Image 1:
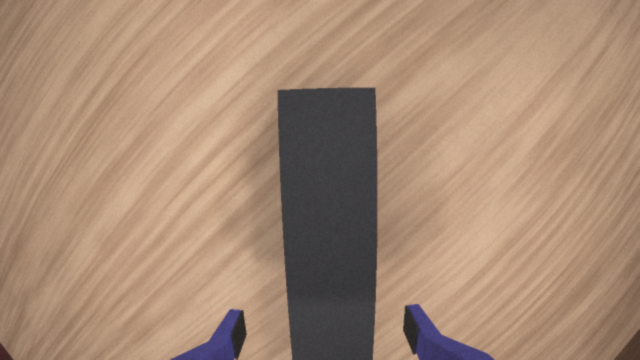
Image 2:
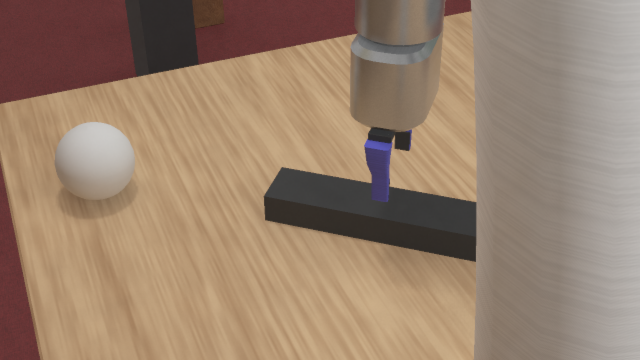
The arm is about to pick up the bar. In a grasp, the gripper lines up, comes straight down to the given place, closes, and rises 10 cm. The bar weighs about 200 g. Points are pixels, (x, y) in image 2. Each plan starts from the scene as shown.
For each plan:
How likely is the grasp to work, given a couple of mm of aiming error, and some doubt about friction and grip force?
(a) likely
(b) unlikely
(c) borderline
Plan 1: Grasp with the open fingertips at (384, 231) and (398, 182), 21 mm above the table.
a
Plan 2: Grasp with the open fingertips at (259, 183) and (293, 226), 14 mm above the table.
b
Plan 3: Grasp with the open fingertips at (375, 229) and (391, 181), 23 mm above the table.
c
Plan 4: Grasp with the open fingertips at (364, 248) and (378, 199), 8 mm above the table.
a
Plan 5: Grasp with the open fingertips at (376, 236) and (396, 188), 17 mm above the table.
a
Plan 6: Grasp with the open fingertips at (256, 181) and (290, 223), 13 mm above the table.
b
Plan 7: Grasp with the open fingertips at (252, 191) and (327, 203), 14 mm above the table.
b
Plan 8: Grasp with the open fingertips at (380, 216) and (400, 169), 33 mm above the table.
b
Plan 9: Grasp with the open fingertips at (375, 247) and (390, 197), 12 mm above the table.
a
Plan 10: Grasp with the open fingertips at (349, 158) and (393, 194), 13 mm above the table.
b
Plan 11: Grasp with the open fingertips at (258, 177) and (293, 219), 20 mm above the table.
b
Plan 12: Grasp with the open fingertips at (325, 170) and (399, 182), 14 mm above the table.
b
